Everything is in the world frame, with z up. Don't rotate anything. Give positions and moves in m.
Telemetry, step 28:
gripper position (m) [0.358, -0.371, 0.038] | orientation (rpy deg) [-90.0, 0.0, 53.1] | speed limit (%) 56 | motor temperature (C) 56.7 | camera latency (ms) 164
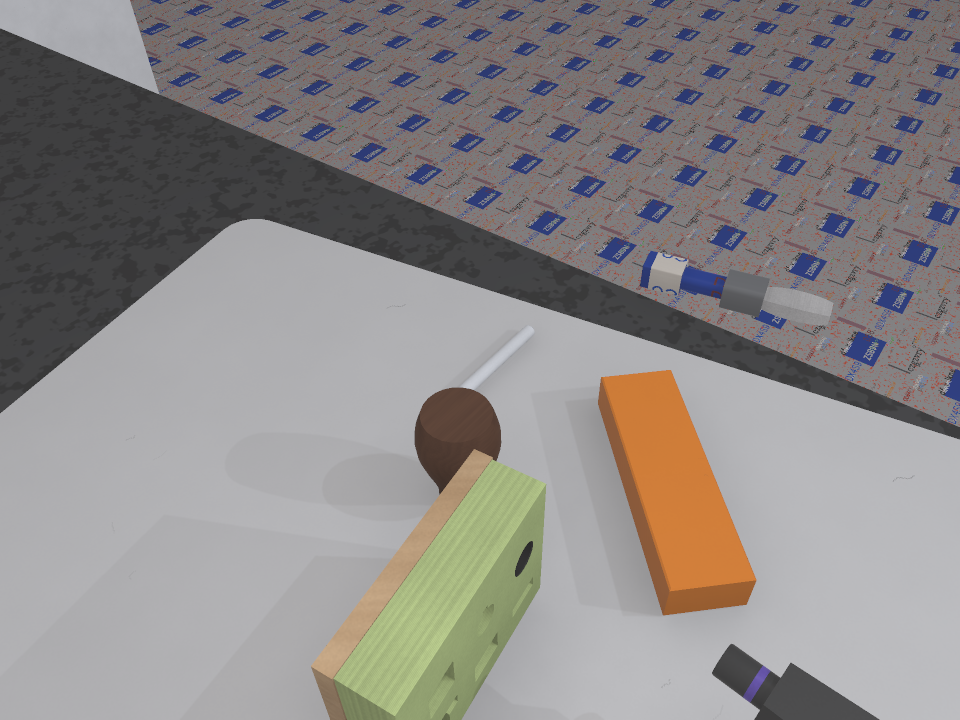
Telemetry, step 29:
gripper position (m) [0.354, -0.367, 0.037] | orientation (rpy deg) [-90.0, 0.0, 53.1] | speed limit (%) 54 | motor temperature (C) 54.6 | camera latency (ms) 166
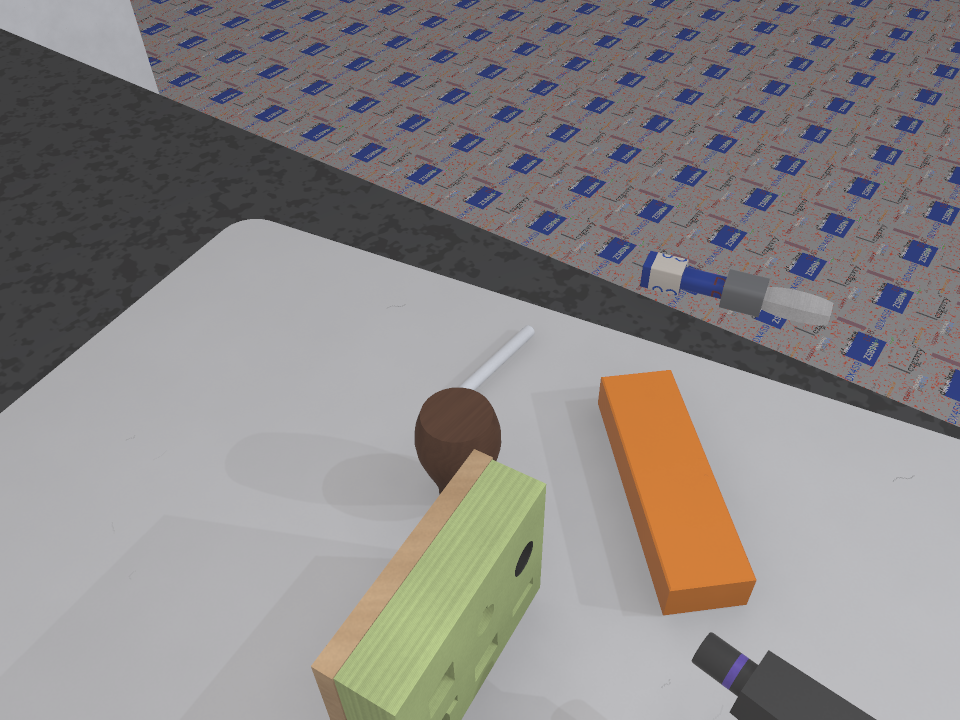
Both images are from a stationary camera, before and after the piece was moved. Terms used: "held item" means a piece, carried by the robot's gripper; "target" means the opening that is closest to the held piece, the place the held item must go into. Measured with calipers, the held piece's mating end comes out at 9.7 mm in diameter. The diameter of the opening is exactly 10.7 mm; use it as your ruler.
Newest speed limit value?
54%
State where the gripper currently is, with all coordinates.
[0.354, -0.367, 0.037]
